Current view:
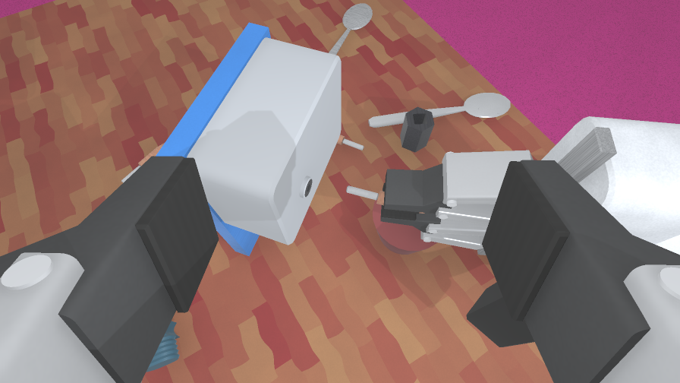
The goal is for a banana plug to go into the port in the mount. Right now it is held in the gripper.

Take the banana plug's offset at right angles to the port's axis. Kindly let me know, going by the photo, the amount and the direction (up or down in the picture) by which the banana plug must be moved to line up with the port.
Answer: Down, 5.7 mm
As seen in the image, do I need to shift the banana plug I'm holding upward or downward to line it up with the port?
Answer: downward
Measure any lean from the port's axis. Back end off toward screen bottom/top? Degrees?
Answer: Toward screen top, 3°
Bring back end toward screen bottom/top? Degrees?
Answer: Toward screen bottom, 3°
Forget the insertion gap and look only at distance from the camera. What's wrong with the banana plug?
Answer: Too far from the camera.
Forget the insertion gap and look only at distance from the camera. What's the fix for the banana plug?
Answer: Move it toward the camera.
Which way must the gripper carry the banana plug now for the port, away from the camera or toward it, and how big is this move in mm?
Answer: Toward the camera, 18.7 mm.
